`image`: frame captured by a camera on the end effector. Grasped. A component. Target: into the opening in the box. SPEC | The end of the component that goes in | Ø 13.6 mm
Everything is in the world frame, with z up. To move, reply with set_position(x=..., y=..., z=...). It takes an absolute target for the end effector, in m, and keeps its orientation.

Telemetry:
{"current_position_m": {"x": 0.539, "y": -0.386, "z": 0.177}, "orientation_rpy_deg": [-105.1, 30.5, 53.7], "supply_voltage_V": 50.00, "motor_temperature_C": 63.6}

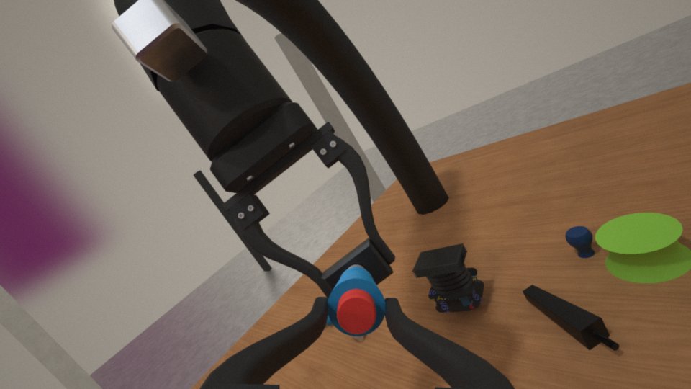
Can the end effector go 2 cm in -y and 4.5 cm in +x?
set_position(x=0.584, y=-0.406, z=0.177)
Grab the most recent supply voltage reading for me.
50.00 V
